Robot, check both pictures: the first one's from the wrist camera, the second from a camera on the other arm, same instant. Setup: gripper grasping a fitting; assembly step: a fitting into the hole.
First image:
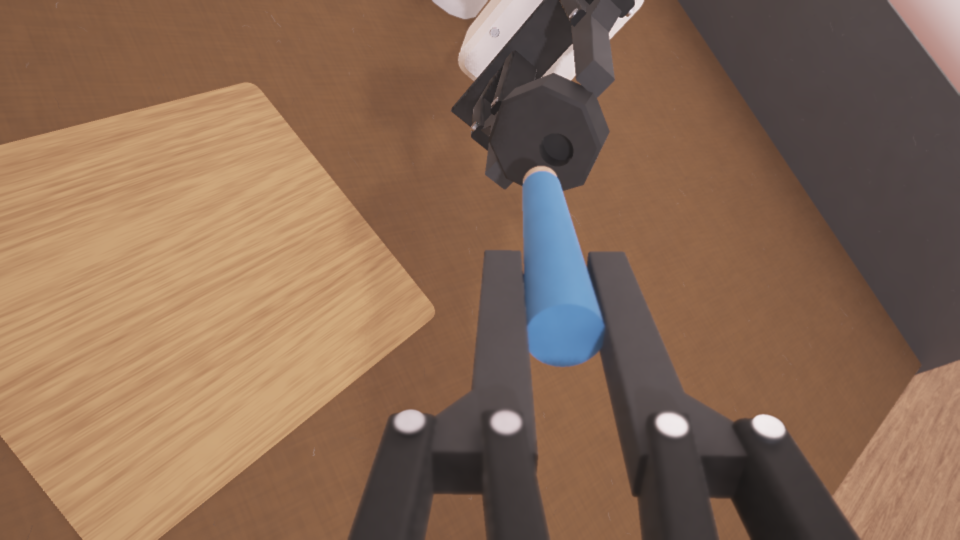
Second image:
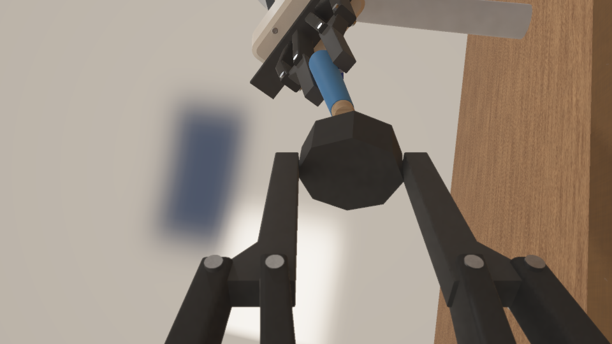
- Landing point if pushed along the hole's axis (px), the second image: (340, 156)
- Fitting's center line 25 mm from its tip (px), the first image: (546, 219)
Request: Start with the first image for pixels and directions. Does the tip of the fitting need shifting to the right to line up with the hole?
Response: No
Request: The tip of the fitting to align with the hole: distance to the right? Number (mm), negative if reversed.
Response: -2
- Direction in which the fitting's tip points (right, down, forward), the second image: [0.10, 0.54, -0.84]
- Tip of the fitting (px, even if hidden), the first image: (540, 180)
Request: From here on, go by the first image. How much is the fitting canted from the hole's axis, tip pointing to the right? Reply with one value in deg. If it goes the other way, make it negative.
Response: -19
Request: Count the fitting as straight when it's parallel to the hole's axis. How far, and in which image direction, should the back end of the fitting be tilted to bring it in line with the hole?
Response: 19° to the left
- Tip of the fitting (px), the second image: (344, 115)
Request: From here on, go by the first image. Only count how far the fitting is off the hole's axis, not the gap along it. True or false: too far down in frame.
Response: False
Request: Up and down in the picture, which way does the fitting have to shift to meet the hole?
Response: Down
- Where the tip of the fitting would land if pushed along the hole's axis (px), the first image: (560, 148)
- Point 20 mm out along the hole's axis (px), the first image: (540, 174)
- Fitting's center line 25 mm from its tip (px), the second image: (335, 94)
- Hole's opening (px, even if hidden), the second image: (345, 155)
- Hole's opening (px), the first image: (556, 150)
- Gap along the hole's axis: 26 mm
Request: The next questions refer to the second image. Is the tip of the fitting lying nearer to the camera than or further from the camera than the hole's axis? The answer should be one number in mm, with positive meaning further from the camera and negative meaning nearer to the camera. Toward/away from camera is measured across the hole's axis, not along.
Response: 1
